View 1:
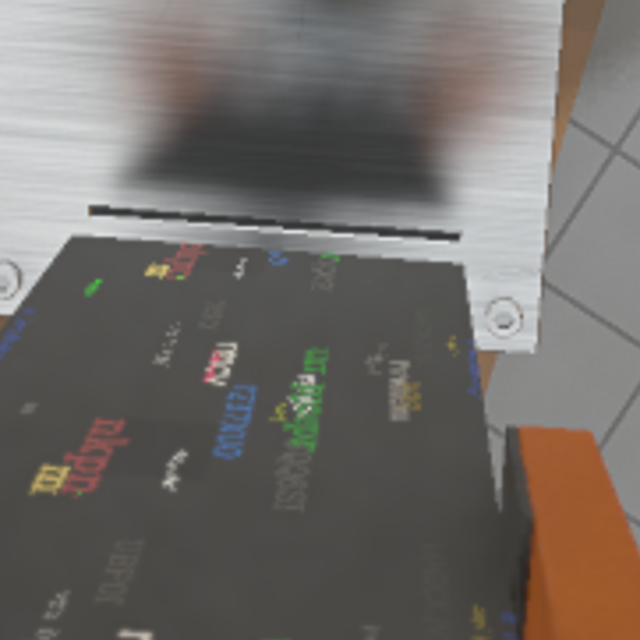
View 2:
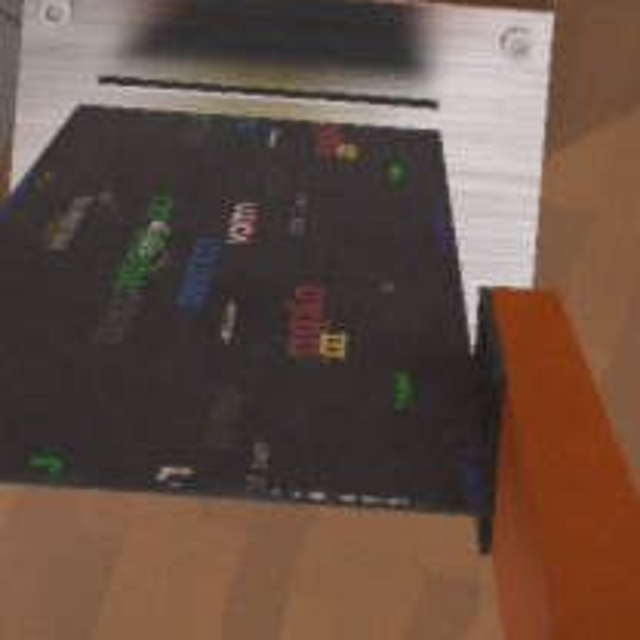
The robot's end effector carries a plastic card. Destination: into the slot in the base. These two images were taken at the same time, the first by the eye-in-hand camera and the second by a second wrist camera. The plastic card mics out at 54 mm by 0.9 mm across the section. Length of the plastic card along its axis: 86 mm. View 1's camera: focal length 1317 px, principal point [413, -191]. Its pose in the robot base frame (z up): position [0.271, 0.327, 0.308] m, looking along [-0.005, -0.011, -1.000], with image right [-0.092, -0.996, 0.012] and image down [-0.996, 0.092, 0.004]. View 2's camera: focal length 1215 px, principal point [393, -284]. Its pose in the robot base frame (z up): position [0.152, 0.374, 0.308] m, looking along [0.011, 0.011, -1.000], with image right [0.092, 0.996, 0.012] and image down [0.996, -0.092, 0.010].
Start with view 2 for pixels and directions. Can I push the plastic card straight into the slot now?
Yes. It's lined up and straight, so guide it straight in.
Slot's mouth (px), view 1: [276, 225]
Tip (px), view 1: [268, 251]
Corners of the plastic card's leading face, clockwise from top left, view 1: [82, 234], [453, 262], [453, 268], [81, 241]
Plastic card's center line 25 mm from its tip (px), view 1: [247, 323]
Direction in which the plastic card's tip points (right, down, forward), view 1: [-0.01, -0.01, 1.00]
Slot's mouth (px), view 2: [267, 93]
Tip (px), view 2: [260, 119]
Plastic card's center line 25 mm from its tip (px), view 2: [240, 185]
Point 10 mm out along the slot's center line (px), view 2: [261, 114]
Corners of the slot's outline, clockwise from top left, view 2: [103, 77], [431, 101], [430, 109], [103, 85]
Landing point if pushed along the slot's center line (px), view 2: [267, 94]
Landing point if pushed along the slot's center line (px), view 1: [276, 224]
